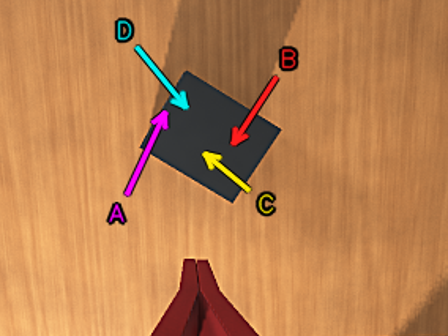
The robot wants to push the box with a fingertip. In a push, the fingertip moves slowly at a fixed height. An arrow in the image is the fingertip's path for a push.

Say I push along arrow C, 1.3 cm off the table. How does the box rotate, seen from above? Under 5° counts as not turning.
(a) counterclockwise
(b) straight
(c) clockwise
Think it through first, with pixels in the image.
The push goes from (248, 189) to (205, 154).
In the image, it goes mostly left.
The center of mass is at (204, 130). Projected to the push's height, it's at (202, 126).
The push's line passes below the center of mass.
Pushing left, below the center of mass, turns it clockwise.
Answer: c
